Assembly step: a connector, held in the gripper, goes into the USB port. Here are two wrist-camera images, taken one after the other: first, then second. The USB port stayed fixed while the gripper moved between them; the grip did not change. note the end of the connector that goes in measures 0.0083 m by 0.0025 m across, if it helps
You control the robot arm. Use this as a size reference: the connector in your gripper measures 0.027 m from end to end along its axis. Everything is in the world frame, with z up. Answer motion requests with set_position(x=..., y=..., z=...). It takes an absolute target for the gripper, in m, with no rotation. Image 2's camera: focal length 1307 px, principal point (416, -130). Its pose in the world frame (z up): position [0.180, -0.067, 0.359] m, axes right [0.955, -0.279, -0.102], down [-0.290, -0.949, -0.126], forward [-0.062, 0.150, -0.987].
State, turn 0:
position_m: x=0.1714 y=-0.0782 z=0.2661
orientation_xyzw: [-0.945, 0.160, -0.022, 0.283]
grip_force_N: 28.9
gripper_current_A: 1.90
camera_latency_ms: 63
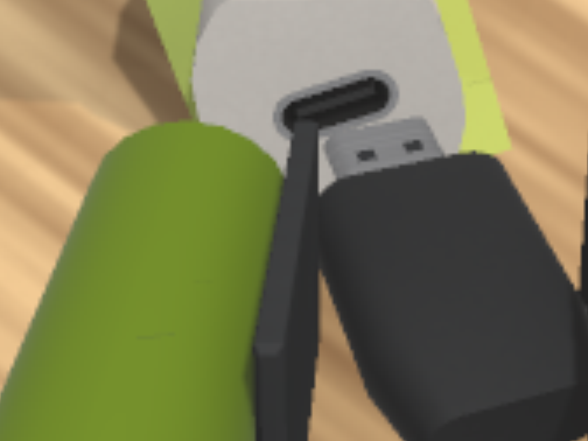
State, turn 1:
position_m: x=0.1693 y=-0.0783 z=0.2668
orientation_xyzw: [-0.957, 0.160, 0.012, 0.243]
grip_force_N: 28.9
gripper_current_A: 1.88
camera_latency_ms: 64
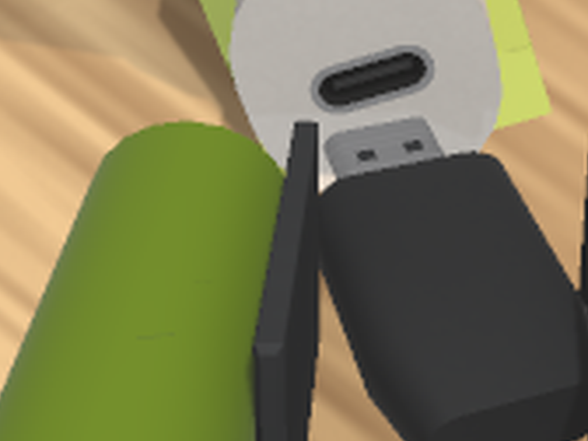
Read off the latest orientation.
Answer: [-0.957, 0.160, 0.012, 0.243]

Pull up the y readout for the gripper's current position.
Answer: -0.0783 m

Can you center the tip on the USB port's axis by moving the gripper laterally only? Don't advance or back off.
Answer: set_position(x=0.1693, y=-0.0782, z=0.2669)
